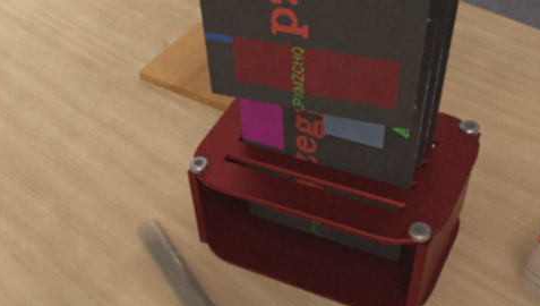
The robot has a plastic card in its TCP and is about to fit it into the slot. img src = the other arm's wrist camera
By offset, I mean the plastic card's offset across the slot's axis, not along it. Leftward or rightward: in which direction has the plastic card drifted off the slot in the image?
Leftward

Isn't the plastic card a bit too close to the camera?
Yes

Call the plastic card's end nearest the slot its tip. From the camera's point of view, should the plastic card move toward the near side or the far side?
Toward the far side.

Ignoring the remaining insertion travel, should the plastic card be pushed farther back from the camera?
Yes.

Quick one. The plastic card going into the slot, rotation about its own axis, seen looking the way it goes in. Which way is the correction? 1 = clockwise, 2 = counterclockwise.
1
